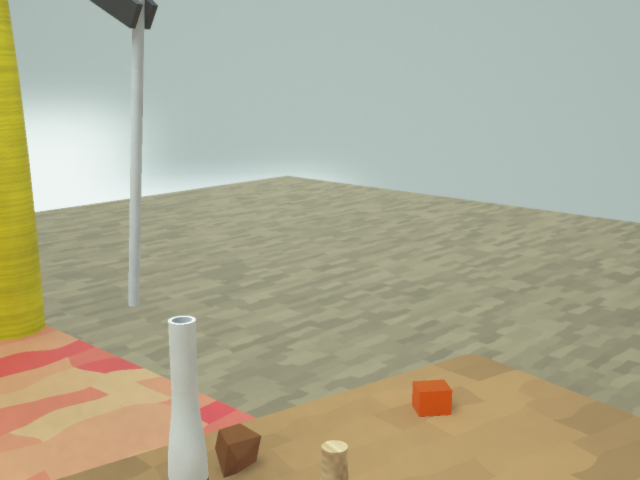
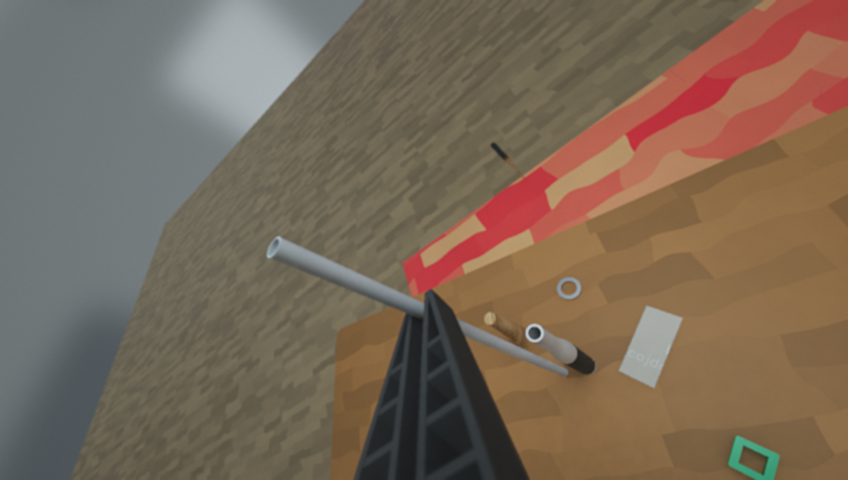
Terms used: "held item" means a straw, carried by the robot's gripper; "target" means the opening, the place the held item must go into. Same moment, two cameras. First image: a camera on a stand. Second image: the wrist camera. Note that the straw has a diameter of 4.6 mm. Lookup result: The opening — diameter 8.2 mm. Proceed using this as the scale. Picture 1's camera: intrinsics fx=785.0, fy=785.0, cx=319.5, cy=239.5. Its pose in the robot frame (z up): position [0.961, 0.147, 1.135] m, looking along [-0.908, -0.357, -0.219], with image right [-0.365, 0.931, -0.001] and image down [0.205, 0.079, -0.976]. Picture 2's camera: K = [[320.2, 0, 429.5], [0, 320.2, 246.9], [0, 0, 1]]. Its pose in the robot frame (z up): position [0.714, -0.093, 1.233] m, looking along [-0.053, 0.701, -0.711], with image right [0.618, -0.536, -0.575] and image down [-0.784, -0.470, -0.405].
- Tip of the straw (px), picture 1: (133, 304)
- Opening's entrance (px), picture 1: (181, 320)
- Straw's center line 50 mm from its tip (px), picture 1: (135, 187)
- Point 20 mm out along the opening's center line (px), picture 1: (179, 271)
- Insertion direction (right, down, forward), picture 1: [0.00, 0.98, 0.22]
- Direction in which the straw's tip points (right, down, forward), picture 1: [-0.07, 0.97, 0.21]
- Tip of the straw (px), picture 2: (563, 372)
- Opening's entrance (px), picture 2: (534, 333)
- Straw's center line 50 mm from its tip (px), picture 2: (525, 355)
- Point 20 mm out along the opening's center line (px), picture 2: (522, 325)
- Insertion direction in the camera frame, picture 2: [0.58, 0.40, 0.71]
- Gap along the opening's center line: 1.6 mm
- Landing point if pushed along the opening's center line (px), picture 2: (564, 372)
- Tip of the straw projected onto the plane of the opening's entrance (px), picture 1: (134, 308)
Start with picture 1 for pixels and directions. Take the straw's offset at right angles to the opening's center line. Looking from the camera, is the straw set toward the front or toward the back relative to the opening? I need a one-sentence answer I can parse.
It is set toward the back.
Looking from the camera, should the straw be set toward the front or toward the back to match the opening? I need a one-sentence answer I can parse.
It should be set toward the front.
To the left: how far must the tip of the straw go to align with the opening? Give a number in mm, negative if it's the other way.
-19.0
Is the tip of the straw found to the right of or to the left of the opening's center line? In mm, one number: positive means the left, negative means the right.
+19.0
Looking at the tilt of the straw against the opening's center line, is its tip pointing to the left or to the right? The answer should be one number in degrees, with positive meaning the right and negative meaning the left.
-3.8
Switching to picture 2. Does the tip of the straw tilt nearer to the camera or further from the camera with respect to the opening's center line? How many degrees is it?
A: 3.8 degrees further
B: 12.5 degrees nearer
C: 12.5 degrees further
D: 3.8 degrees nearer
D
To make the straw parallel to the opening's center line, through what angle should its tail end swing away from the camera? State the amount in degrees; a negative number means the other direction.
-3.8
